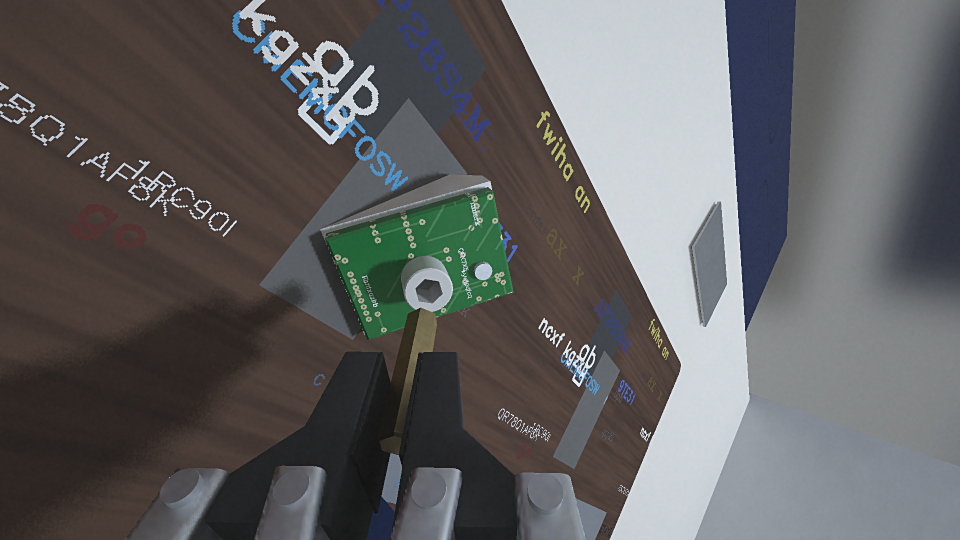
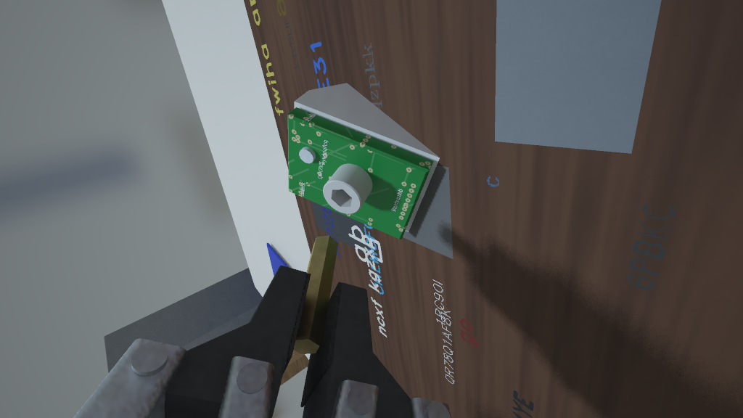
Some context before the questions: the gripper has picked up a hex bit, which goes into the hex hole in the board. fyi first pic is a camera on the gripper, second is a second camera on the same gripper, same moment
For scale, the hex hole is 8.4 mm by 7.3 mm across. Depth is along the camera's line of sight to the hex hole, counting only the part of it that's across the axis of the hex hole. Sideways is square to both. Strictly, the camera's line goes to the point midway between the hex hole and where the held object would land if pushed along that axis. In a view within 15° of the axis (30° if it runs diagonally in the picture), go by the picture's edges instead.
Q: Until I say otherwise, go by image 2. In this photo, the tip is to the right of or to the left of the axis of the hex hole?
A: right

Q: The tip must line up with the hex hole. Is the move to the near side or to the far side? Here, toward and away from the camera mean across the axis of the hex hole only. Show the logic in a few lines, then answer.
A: Image 2: tip at (325, 243), hex hole at (341, 198)
Image 1: tip at (422, 317), hex hole at (428, 291)
Let g be the gap along the axis, d the offset away from image 2's camera, and s the offset to the right in image 2
s ≈ 4.0 mm
In image 2 it looks 13.8 mm out along the axis: 0.75 g + 0.66 d - 0.02 s = 13.8
In image 1 it looks 5.7 mm out along the axis: 0.45 g - 0.85 d - 0.26 s = 5.7
Solving: g = 17.4 mm, d = 1.3 mm
Answer: near side

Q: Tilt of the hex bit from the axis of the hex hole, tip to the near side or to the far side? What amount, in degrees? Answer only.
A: far side, 15°

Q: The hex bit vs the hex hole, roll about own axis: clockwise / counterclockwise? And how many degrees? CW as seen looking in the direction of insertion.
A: clockwise, 10°

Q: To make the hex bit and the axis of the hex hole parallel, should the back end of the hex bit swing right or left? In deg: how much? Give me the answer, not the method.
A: left, 15°

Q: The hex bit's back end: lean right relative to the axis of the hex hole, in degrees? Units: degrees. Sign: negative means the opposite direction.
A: 15
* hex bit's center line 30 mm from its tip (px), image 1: (400, 430)
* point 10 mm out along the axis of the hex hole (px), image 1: (434, 307)
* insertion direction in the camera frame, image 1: [-0.25, -0.38, 0.89]
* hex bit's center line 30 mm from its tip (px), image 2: (307, 333)
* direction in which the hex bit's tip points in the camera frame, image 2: [0.03, -0.60, 0.80]
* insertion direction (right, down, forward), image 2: [0.37, -0.63, 0.68]
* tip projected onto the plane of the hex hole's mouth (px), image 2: (349, 207)
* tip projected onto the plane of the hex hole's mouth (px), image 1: (415, 288)

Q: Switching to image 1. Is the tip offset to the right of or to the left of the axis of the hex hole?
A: left

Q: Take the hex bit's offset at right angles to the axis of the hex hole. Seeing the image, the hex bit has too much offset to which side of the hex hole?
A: The left
